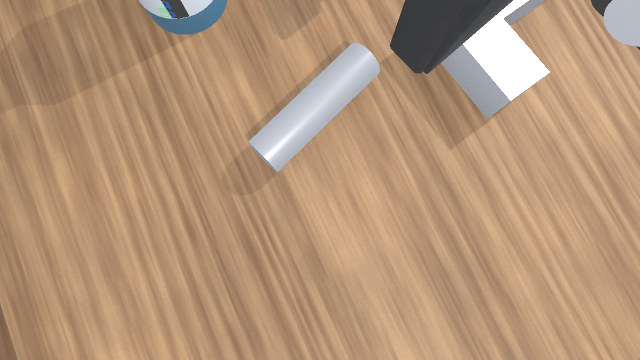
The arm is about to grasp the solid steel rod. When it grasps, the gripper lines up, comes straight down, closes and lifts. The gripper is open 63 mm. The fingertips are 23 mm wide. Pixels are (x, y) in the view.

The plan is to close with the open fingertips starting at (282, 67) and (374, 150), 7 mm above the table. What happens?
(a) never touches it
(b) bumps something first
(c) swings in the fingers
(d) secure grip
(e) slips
d
